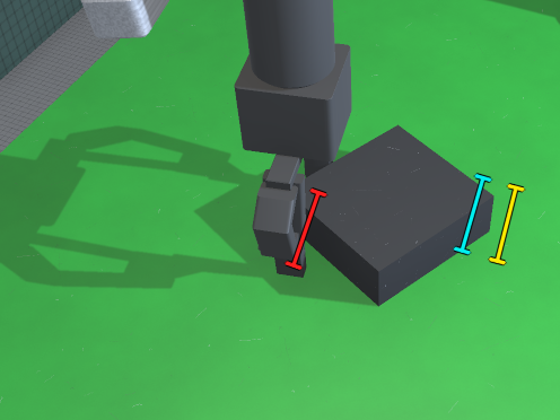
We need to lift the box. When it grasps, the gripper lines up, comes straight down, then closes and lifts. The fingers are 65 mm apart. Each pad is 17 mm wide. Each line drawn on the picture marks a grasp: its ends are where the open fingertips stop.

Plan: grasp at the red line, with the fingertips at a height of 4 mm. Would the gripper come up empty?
Yes.
